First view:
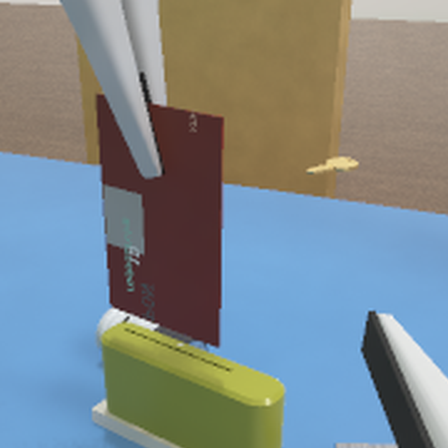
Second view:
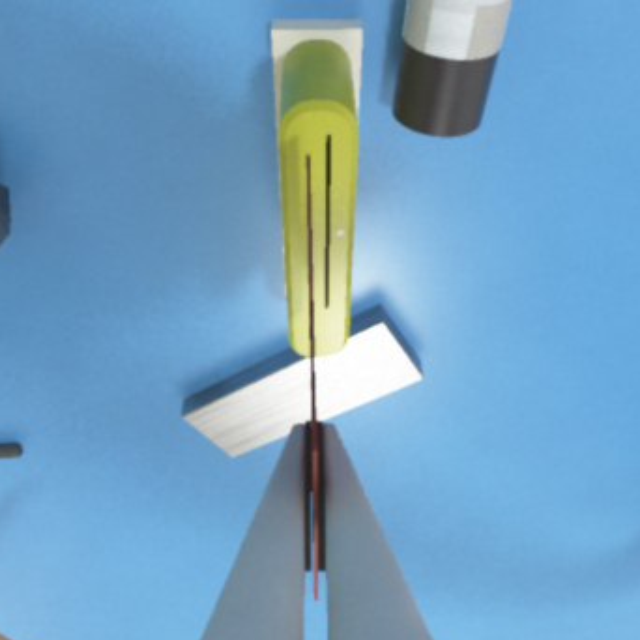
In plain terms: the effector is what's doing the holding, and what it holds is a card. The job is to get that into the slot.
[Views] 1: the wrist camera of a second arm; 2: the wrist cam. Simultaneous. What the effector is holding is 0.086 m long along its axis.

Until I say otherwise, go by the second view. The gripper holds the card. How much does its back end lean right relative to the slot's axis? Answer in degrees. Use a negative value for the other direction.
+1
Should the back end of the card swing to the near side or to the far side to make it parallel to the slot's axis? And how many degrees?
0°
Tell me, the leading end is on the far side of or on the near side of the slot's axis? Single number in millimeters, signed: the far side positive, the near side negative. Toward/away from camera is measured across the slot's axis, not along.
-2
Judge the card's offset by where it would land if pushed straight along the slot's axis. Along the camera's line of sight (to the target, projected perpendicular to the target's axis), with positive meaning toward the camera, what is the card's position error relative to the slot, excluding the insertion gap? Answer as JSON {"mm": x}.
{"mm": 2}
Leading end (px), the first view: [162, 326]
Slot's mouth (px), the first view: [175, 349]
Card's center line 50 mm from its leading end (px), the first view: [159, 206]
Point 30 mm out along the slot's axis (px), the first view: [173, 283]
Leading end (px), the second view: [309, 252]
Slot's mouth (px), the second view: [327, 231]
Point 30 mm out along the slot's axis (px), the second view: [330, 302]
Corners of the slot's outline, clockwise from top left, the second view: [326, 138], [331, 138], [328, 305], [324, 305]
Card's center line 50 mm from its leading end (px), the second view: [312, 393]
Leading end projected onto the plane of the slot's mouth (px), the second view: [309, 225]
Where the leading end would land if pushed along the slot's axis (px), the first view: [163, 353]
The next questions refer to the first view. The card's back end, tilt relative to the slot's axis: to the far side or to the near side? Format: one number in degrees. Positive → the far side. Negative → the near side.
0
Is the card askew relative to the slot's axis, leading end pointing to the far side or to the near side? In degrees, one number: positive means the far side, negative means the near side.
0
